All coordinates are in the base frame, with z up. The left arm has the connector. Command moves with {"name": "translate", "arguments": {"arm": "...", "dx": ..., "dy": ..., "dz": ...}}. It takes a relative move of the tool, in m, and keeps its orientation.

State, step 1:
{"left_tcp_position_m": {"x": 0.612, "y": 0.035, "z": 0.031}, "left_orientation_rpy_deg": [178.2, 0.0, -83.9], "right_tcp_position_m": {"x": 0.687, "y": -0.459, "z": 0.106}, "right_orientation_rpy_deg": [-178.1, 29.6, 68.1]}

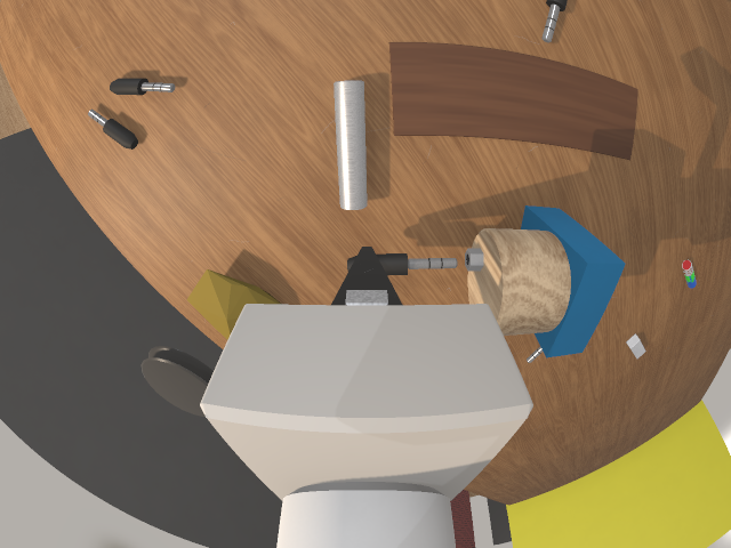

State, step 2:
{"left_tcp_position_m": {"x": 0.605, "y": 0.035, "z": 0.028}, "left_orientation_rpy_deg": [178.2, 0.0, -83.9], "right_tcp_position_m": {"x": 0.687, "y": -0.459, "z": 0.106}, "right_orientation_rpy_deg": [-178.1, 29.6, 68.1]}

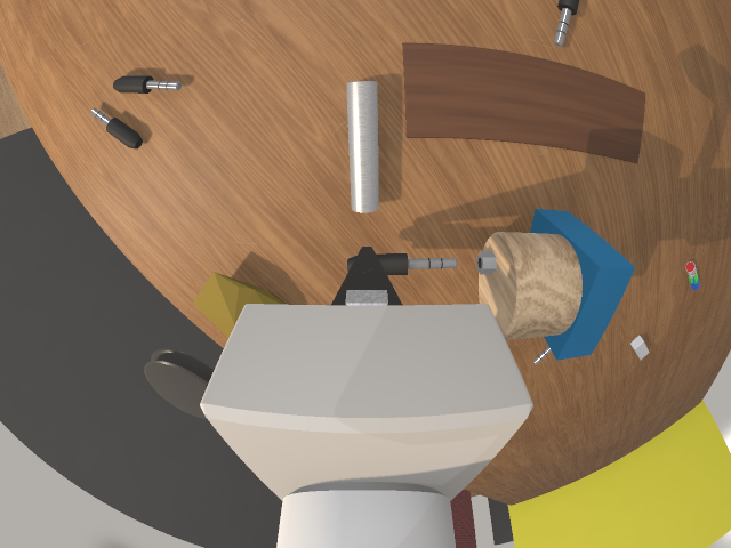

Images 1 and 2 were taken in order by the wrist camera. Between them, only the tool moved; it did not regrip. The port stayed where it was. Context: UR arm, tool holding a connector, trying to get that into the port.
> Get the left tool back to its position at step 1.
{"name": "translate", "arguments": {"arm": "left", "dx": 0.007, "dy": 0.000, "dz": 0.003}}
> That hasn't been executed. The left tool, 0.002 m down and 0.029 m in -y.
{"name": "translate", "arguments": {"arm": "left", "dx": 0.000, "dy": -0.029, "dz": -0.002}}
